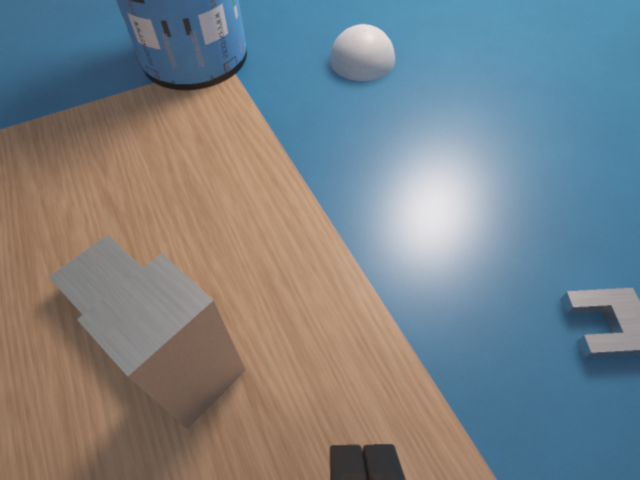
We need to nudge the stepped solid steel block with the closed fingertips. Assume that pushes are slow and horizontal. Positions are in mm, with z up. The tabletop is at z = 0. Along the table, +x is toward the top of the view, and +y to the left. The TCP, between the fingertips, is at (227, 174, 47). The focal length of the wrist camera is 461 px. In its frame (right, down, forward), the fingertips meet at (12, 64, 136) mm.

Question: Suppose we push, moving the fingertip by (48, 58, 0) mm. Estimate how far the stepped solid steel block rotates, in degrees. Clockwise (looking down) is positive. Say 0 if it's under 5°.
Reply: -8
